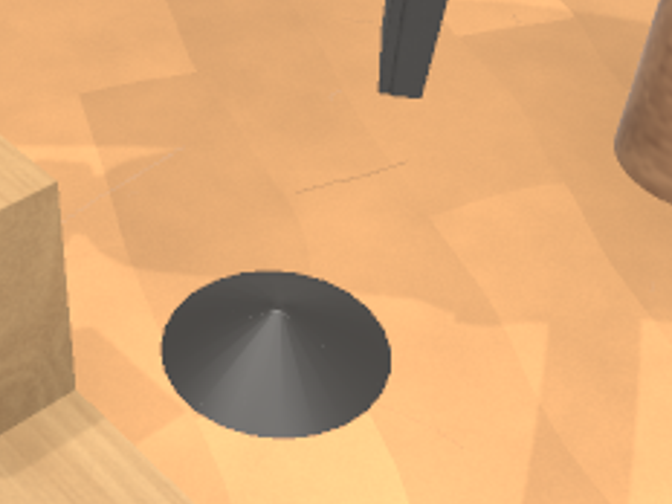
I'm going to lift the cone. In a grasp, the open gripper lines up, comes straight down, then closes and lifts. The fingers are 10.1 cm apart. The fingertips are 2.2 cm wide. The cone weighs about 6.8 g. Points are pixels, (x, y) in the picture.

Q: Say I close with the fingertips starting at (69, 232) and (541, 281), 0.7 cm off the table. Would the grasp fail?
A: Yes.
